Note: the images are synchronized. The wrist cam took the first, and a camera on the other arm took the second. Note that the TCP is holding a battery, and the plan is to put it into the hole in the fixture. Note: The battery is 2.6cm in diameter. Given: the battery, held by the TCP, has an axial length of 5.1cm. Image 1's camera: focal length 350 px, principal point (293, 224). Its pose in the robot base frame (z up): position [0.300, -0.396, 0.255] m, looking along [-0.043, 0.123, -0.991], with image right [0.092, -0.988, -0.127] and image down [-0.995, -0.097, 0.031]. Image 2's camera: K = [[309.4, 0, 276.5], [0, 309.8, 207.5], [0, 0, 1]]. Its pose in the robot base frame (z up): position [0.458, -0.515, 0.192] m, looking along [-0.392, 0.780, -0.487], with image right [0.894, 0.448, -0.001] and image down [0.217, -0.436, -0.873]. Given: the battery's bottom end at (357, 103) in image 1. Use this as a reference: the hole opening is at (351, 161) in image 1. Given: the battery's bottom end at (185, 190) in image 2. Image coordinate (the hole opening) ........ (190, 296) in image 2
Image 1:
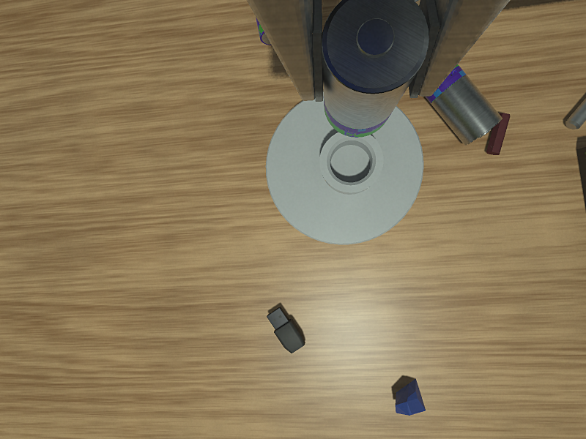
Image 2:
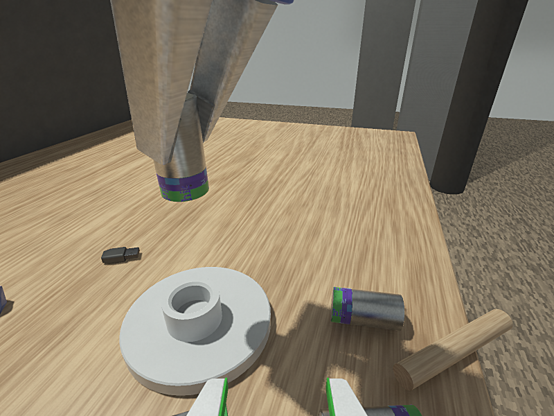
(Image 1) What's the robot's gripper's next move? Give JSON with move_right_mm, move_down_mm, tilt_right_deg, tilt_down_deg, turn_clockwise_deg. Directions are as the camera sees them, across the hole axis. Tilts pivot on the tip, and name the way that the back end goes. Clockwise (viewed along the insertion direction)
{"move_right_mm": 0.5, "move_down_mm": 9.7, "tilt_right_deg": -2, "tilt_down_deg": 0, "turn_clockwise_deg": 0}
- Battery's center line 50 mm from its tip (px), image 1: (374, 39)
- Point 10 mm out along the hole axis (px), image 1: (351, 158)
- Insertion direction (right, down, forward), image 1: [0.13, -0.03, 0.99]
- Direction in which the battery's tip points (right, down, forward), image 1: [0.10, -0.03, 0.99]
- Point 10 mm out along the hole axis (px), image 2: (188, 286)
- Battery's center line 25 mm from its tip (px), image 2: (177, 147)
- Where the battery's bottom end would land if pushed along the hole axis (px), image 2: (203, 300)
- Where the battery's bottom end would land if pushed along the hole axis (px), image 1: (350, 145)
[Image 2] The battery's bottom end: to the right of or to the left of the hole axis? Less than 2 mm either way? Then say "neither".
Right
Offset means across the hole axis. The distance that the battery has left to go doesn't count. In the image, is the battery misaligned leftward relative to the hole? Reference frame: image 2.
No
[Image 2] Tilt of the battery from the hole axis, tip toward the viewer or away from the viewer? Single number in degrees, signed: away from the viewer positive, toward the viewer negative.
+1
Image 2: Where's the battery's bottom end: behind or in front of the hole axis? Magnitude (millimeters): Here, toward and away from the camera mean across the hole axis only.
In front, 6 mm
